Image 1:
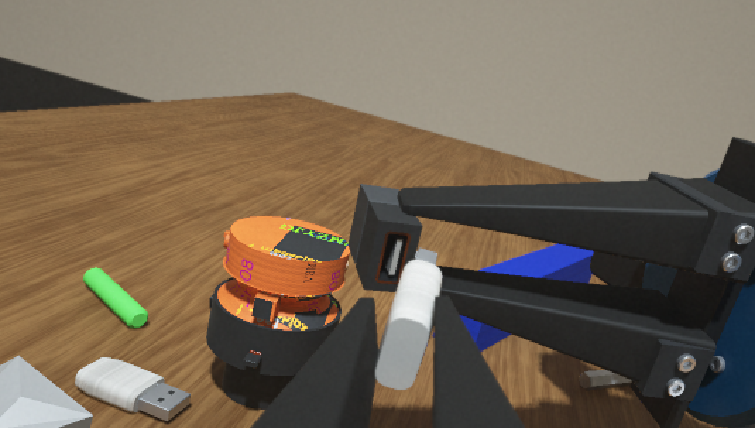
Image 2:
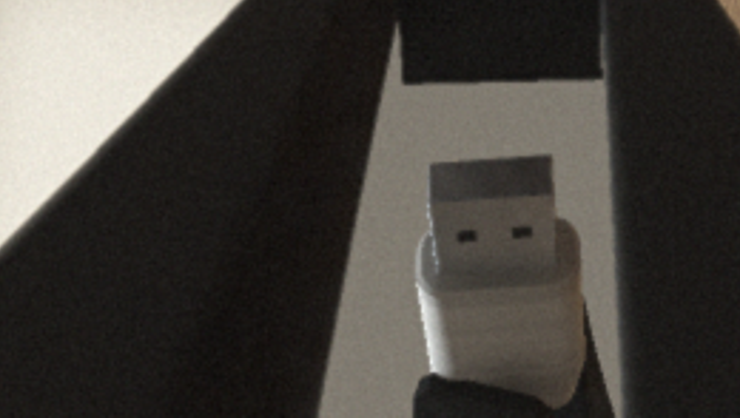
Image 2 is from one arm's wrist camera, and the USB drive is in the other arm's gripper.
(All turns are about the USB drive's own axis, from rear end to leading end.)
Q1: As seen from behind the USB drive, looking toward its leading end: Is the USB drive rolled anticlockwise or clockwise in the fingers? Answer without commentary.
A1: Clockwise
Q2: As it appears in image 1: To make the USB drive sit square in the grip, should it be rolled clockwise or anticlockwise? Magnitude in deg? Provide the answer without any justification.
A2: Anticlockwise, 18°
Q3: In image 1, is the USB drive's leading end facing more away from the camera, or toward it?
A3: Away
